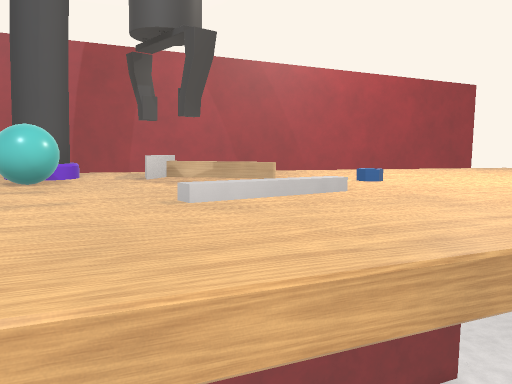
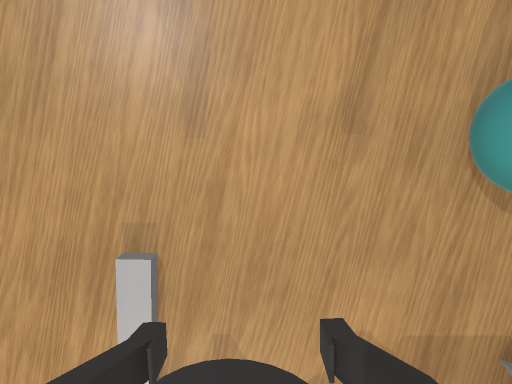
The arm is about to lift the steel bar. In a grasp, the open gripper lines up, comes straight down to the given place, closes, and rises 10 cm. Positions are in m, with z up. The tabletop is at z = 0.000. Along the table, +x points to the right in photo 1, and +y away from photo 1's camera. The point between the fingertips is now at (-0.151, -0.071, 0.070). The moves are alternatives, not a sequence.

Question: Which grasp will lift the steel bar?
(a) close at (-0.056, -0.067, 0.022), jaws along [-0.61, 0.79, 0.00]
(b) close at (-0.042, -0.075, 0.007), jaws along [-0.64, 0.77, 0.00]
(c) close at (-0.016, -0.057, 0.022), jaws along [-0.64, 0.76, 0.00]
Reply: (b)

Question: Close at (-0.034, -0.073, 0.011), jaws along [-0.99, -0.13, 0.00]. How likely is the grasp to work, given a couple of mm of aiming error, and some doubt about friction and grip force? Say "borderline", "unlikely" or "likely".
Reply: unlikely

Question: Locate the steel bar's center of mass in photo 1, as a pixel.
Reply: (272, 187)

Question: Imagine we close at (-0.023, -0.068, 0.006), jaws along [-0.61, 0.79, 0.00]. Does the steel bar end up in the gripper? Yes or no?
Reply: Yes

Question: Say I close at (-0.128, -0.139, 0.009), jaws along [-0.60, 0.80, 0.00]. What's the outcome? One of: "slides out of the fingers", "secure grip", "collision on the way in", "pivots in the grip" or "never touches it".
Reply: pivots in the grip

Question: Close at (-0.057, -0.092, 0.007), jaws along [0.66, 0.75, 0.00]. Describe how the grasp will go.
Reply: A finger hits the steel bar on the way in.

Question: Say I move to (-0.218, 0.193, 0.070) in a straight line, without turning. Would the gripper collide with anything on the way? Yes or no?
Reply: No

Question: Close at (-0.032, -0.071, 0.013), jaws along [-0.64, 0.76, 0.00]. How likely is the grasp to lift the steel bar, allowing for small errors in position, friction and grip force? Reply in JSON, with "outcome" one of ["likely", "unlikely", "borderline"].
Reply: {"outcome": "borderline"}

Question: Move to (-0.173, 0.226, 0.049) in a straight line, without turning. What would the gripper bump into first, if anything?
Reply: Nothing
